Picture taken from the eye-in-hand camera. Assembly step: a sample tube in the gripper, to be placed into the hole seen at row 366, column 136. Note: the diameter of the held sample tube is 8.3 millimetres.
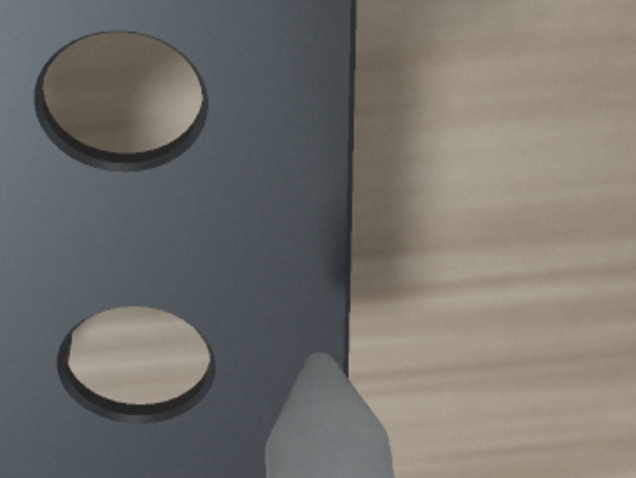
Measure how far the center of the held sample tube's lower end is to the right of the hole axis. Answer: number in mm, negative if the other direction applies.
13
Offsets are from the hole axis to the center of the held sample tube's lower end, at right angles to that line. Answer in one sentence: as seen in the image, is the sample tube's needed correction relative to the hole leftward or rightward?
Its needed correction is leftward.
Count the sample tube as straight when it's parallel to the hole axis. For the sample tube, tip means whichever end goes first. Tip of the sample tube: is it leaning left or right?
Left.
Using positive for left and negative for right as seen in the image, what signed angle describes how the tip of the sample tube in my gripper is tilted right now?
3°
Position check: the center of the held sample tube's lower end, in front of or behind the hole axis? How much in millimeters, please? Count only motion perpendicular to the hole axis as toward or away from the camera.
6 mm in front
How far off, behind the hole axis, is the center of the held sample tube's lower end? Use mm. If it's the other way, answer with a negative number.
-6
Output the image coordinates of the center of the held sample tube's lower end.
(319, 363)
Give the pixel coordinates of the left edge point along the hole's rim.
(62, 364)
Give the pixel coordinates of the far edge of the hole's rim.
(136, 419)
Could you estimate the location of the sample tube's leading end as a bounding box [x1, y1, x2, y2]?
[304, 352, 333, 374]
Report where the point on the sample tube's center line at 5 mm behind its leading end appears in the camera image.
(324, 420)
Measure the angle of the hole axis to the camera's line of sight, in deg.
46
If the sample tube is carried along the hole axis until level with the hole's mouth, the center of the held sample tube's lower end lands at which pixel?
(317, 311)
